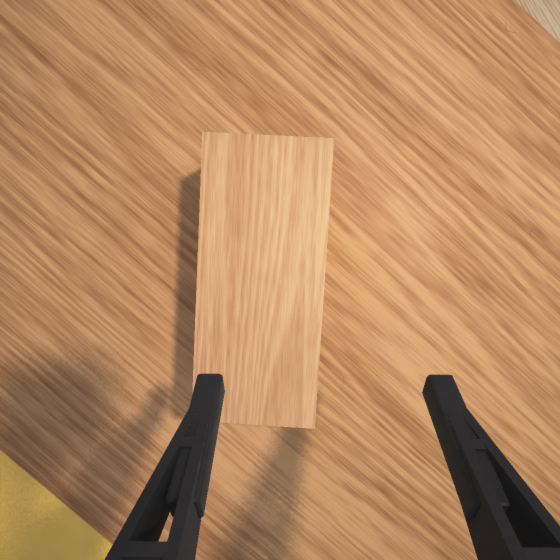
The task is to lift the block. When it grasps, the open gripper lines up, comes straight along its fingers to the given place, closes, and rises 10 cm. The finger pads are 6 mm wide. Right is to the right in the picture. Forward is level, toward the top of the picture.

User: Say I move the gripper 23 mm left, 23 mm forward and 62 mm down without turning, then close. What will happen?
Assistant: It's held firmly, and lifts cleanly.
